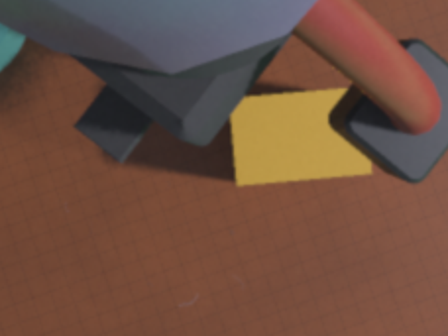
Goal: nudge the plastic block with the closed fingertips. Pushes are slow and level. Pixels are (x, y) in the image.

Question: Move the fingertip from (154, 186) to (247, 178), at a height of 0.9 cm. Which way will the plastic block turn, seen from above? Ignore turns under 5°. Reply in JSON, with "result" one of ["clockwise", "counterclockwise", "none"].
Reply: {"result": "counterclockwise"}

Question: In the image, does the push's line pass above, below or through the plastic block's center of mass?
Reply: Below it

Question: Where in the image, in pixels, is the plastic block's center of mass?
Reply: (297, 138)
